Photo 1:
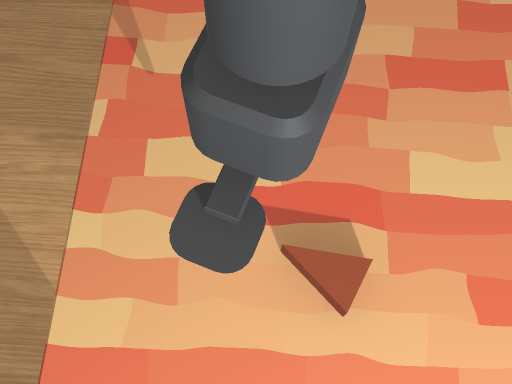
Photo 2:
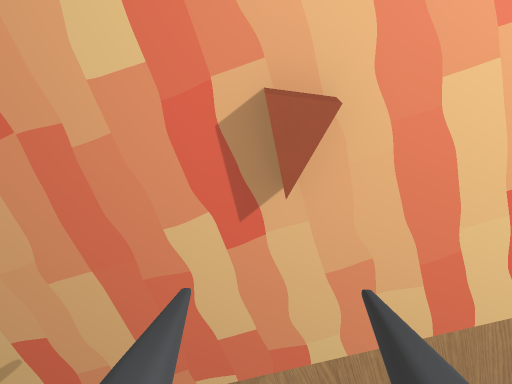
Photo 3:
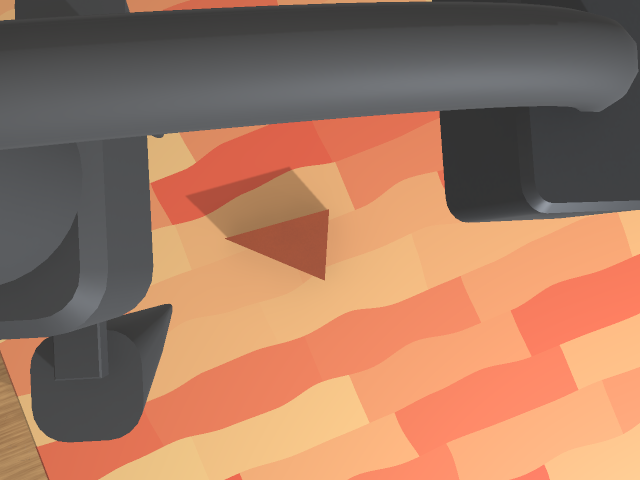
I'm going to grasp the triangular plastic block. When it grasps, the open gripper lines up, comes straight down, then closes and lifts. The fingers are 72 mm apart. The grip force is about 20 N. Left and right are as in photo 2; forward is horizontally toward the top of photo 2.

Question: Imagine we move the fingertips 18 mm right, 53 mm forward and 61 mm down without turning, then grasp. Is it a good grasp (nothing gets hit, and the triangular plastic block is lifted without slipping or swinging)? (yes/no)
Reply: yes
